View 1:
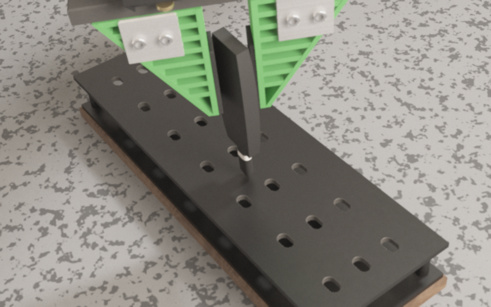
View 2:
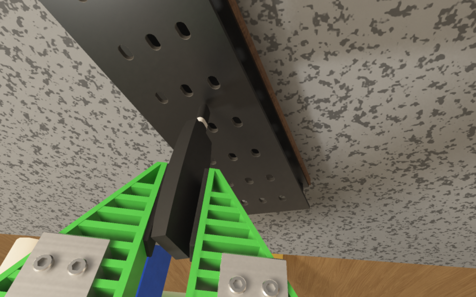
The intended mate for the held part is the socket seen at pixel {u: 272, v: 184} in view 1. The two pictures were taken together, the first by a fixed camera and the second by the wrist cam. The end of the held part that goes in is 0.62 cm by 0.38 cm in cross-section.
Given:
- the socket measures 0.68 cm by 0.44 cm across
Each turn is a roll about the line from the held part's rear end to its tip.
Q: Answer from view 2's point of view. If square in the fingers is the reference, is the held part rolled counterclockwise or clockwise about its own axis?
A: Counterclockwise
